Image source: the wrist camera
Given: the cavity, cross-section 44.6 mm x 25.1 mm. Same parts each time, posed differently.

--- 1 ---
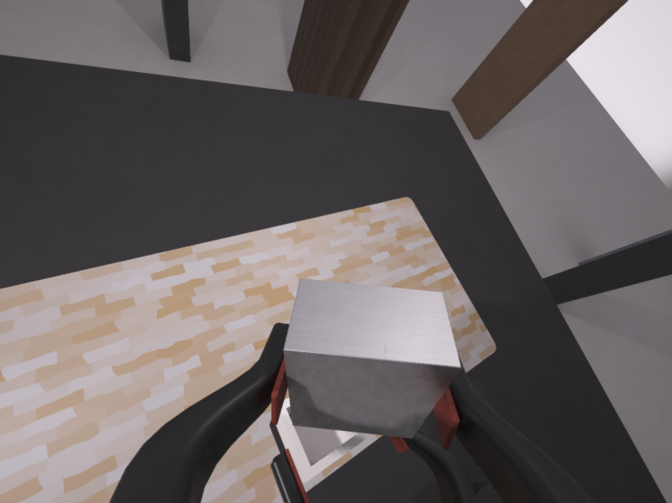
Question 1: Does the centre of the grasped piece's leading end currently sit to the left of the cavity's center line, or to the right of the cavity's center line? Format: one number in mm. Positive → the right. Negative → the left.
-2.1
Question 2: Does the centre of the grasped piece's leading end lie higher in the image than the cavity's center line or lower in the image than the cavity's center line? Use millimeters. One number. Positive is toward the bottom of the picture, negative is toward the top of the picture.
2.5
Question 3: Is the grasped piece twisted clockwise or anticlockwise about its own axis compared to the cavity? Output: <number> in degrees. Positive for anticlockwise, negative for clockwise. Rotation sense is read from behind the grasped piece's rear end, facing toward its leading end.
-36
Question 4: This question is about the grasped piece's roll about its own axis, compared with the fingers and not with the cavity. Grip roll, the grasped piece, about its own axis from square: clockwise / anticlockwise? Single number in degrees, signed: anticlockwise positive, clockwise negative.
2
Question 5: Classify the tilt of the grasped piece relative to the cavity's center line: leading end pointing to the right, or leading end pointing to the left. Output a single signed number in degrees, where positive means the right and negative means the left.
10
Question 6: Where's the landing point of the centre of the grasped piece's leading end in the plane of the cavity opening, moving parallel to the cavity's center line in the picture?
[335, 415]

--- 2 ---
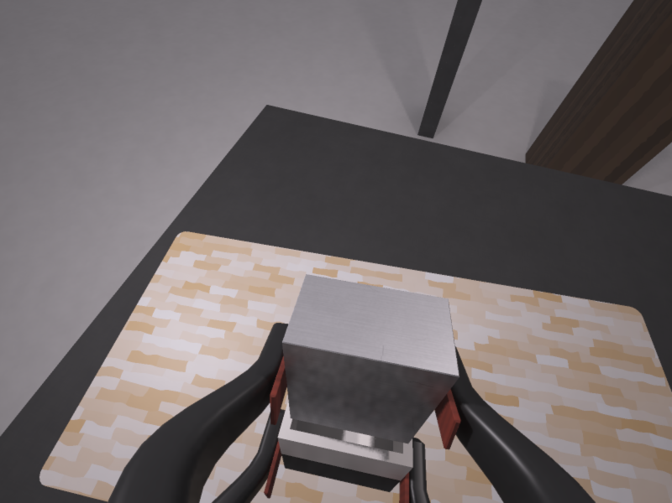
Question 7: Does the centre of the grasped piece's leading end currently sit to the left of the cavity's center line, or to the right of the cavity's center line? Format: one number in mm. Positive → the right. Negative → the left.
0.2
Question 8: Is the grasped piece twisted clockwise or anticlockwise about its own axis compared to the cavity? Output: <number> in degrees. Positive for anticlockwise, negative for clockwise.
0
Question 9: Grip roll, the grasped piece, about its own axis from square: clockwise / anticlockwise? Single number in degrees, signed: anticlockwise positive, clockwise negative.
-4
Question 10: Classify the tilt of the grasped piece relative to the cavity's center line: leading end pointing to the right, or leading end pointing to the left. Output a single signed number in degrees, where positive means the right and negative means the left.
0
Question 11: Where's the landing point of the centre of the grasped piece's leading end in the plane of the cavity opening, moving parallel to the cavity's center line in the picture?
[350, 407]

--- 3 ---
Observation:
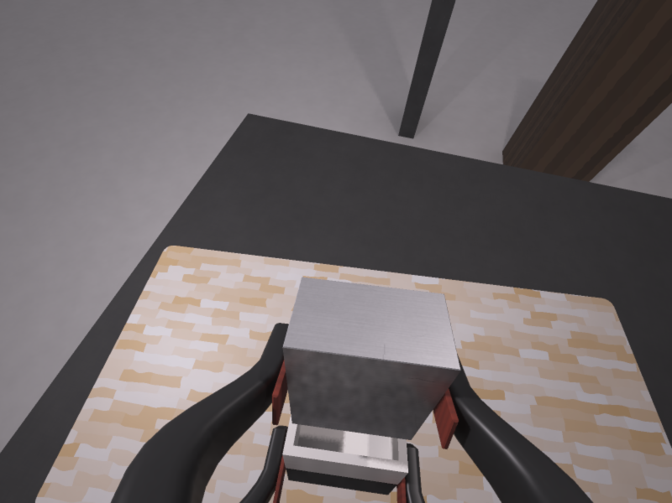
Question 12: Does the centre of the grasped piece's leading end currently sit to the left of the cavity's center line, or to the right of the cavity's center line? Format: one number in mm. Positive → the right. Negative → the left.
0.0
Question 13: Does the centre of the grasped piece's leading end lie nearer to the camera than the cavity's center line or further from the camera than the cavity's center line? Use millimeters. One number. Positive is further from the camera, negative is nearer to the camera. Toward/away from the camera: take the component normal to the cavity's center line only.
0.0
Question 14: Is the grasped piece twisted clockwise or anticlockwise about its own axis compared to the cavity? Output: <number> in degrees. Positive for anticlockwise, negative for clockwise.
0
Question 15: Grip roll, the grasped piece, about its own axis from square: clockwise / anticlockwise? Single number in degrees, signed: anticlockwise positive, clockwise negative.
0
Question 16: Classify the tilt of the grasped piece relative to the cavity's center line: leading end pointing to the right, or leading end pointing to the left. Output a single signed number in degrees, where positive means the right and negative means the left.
0
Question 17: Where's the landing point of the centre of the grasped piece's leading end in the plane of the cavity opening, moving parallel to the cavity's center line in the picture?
[347, 420]

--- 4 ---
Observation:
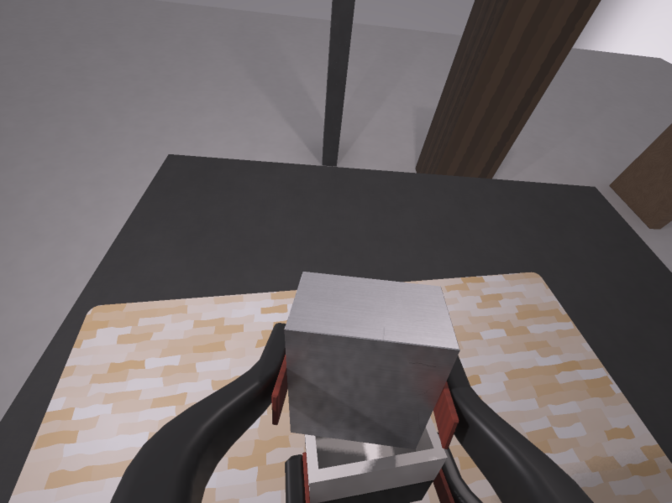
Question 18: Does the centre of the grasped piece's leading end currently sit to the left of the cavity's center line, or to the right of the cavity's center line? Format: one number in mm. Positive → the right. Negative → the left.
-7.0
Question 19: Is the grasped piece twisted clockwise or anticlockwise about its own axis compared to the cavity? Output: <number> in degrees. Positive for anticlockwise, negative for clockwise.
-15
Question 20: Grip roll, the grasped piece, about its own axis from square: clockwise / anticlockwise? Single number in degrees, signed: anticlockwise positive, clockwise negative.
0
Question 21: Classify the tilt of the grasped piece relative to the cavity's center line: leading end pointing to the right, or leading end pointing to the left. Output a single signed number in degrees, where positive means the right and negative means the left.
-1
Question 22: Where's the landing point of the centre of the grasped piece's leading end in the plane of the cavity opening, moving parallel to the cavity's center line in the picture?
[351, 422]

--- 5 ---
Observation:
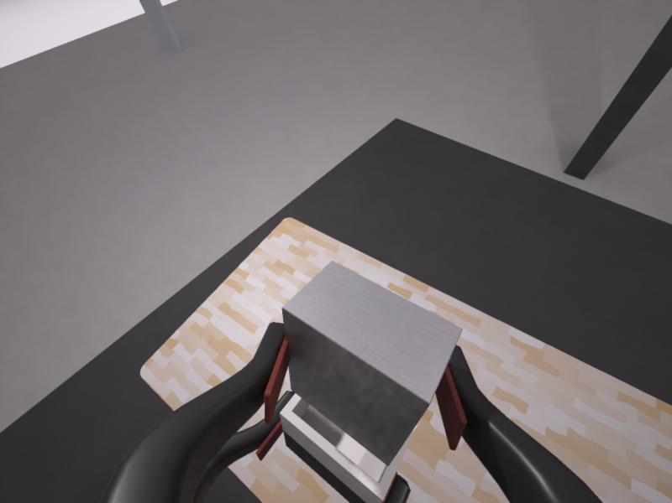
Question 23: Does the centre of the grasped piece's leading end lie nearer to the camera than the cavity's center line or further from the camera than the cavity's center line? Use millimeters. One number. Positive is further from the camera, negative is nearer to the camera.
0.2
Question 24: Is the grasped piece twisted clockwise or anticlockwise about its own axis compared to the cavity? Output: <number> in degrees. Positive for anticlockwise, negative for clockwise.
0
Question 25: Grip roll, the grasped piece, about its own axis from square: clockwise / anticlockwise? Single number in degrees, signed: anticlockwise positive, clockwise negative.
-29
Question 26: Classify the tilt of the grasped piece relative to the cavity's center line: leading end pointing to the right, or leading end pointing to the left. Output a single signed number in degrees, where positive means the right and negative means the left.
0
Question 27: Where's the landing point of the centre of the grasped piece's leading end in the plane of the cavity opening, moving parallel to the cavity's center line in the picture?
[348, 417]

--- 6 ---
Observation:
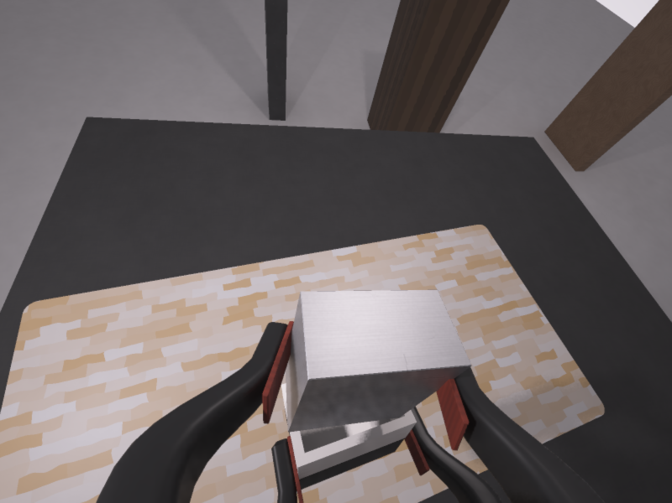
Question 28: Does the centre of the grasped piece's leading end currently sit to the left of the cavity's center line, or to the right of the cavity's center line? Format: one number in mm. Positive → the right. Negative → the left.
-3.4
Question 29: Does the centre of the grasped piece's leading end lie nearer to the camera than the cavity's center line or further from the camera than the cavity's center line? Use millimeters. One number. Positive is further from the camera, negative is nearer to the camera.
-1.9
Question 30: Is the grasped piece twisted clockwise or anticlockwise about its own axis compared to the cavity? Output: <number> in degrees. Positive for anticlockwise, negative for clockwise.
-9
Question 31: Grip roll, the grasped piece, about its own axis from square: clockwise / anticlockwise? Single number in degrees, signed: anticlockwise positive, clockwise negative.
16
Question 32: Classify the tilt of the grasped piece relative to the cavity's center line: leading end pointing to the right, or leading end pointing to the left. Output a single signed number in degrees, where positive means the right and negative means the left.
-9
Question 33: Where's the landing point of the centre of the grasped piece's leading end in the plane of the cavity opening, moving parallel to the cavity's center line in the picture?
[338, 405]

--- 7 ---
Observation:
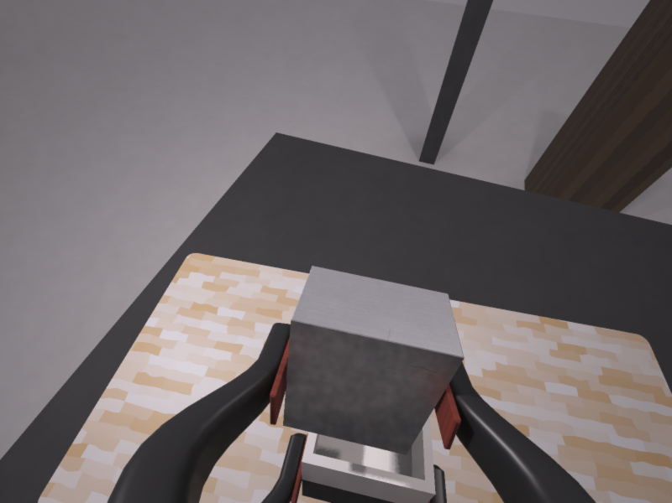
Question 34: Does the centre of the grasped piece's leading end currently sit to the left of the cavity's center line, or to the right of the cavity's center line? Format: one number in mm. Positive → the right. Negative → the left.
-11.3
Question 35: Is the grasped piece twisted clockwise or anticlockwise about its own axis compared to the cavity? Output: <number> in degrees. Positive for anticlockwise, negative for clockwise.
1
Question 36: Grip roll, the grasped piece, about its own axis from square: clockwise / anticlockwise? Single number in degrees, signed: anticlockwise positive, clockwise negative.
-3
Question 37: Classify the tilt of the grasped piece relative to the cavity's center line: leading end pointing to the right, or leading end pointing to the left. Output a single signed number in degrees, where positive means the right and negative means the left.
-2
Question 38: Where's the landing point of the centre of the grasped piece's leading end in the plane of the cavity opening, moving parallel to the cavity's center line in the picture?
[343, 430]

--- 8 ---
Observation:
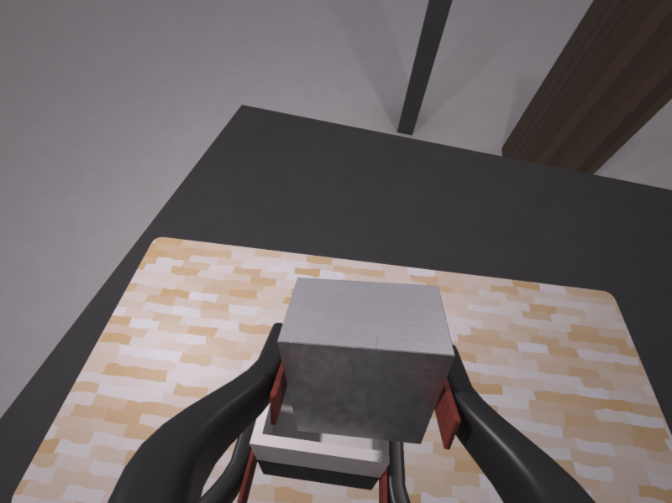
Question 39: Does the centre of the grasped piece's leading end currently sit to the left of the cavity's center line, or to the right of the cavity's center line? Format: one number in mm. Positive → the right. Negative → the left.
13.3
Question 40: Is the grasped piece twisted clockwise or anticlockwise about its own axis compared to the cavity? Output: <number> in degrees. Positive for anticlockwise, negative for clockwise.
0
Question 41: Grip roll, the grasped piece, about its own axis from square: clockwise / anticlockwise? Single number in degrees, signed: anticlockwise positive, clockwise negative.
0
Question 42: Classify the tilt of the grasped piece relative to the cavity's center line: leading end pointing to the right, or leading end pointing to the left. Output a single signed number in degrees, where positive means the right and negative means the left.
5
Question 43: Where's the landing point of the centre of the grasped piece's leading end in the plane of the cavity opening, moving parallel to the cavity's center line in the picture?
[357, 411]
